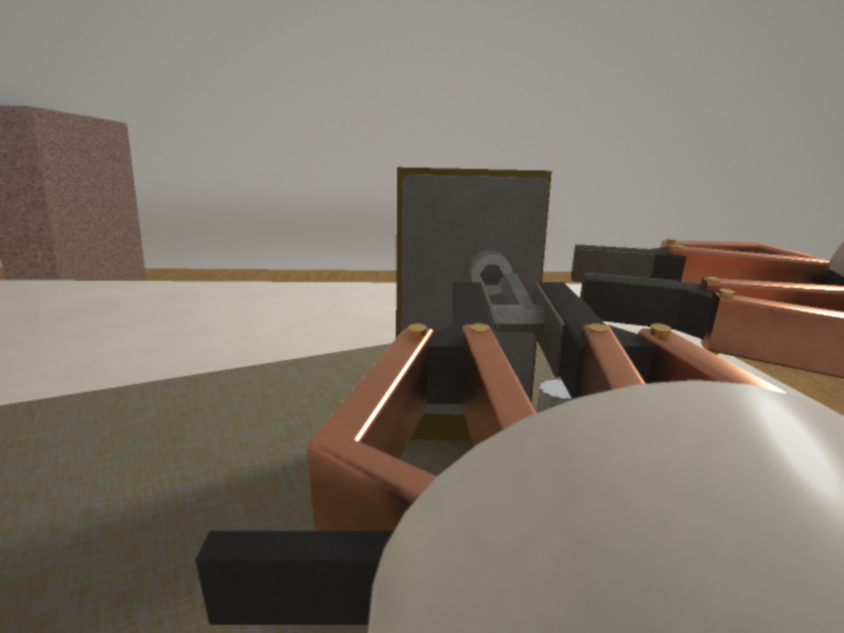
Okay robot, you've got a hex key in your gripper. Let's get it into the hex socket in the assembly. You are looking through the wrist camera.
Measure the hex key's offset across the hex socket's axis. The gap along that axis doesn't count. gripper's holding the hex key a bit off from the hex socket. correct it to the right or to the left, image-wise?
to the left
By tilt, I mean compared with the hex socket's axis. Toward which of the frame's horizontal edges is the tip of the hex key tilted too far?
Toward the top edge
